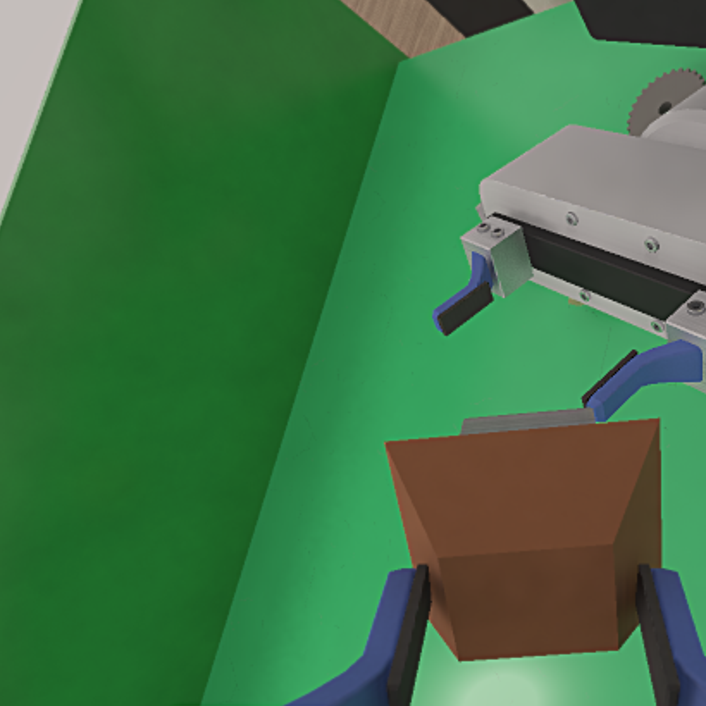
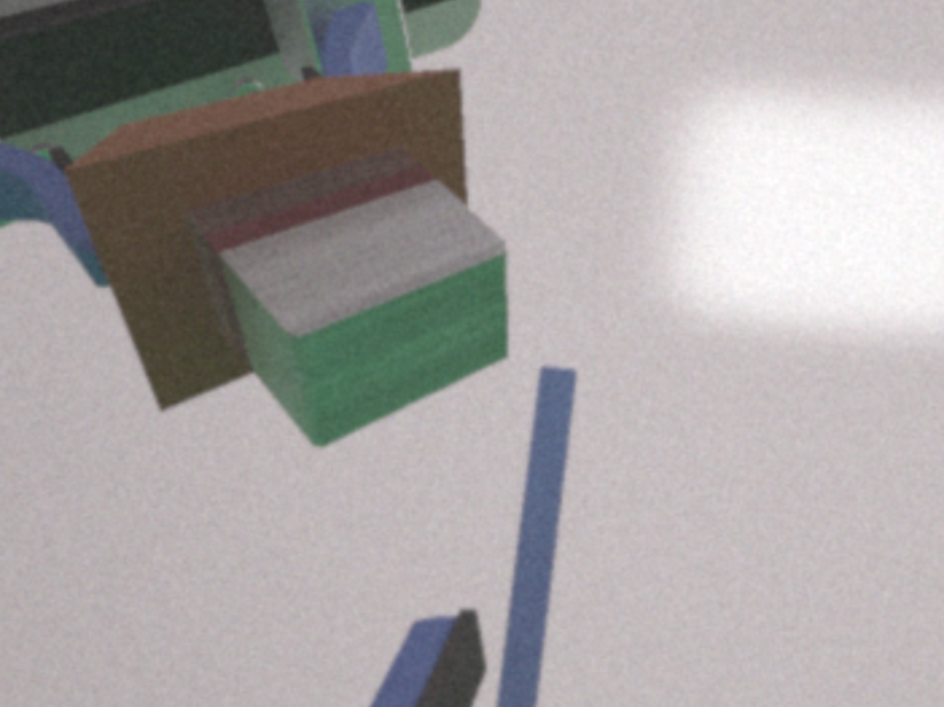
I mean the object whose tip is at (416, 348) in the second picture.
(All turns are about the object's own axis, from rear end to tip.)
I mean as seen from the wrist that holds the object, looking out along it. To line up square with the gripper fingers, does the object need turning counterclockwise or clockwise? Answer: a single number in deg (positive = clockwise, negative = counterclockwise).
6

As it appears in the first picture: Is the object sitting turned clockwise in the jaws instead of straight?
No

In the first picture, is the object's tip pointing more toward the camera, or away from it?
Away

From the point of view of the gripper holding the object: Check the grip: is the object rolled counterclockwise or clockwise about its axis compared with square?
Counterclockwise
